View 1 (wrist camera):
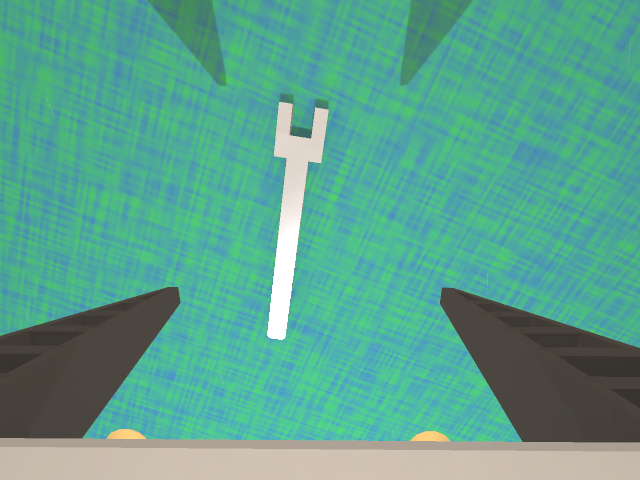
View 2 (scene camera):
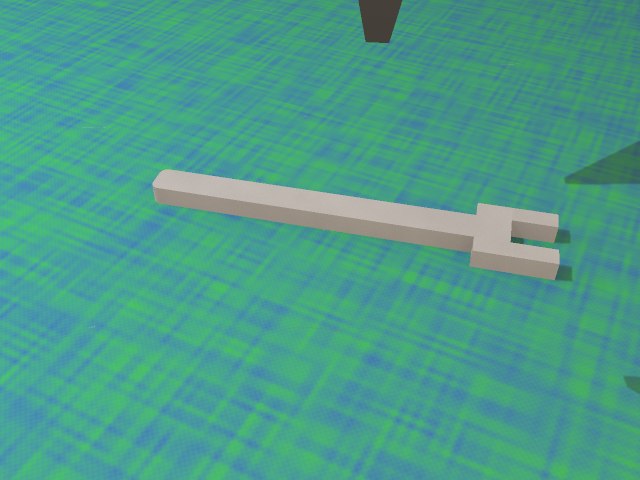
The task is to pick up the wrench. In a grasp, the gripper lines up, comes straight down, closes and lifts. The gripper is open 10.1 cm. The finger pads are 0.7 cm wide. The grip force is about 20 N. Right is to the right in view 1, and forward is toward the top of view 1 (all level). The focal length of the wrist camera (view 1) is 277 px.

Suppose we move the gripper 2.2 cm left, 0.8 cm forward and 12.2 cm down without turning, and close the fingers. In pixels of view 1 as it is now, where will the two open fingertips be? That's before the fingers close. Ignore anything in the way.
[226, 214] and [352, 214]

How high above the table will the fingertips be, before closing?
0.6 cm

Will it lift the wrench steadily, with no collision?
Yes.
